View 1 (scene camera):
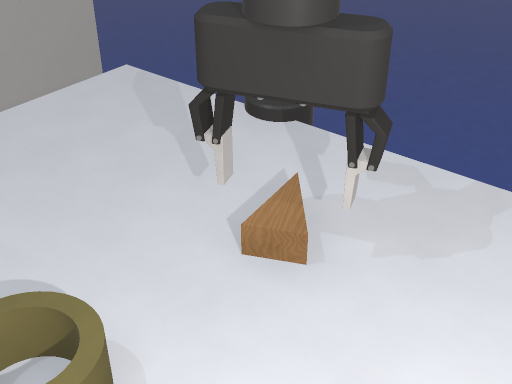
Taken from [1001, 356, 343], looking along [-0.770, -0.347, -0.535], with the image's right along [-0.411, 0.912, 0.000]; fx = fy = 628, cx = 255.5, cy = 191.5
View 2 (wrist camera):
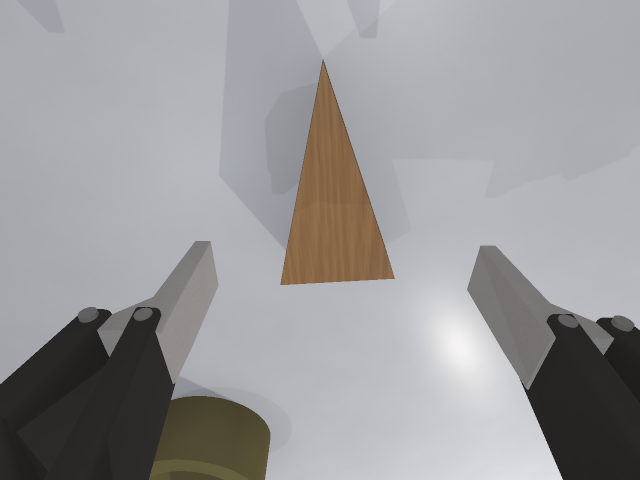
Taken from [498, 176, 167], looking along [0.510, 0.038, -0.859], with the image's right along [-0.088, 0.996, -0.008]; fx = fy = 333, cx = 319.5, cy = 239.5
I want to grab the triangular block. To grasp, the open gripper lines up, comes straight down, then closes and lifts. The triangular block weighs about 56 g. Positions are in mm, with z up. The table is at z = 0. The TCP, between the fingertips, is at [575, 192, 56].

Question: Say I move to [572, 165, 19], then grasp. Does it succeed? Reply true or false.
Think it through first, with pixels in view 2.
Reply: Open fingertips: [180, 211] and [392, 215]
Their height above the table: 19 mm
Way in: clear.
The fingers overlap it by 14 mm from their tips.
Width at the pads: 46 mm
Once gripped, the pads press on it about 15° from head-on.
Weight: about 56 g
Center of mass: [332, 209], 2 mm horizontally from the middle of where it's gripped
The pads can hold that.
Answer: true

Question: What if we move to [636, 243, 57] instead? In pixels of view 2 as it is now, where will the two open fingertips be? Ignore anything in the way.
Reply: [325, 373] and [534, 376]

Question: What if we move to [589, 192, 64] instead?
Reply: [211, 302] and [470, 306]

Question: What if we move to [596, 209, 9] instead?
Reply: [270, 248] and [458, 251]

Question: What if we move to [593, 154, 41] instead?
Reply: [144, 271] and [368, 274]

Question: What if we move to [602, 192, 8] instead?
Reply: [241, 254] and [425, 257]

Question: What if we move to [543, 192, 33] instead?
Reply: [224, 170] and [476, 174]

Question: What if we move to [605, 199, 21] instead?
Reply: [249, 273] and [443, 276]

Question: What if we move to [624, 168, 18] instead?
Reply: [197, 292] and [379, 295]
